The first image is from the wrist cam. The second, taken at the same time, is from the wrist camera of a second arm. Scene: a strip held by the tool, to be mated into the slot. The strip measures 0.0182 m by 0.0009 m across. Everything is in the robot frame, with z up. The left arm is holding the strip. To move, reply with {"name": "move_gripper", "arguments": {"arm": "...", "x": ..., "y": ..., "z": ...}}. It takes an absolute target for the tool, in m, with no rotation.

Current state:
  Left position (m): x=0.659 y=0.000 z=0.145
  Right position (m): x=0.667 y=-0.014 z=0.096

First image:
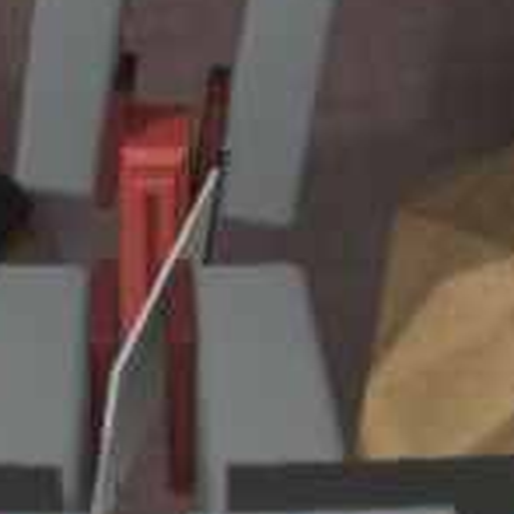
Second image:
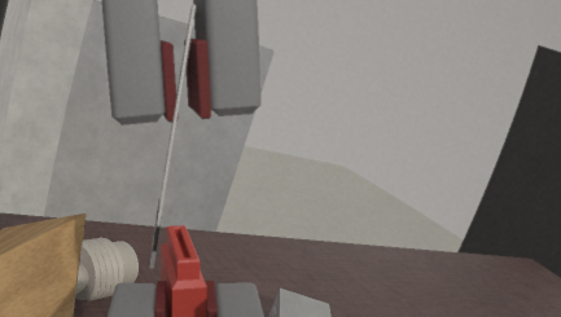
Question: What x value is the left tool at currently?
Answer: 0.659 m
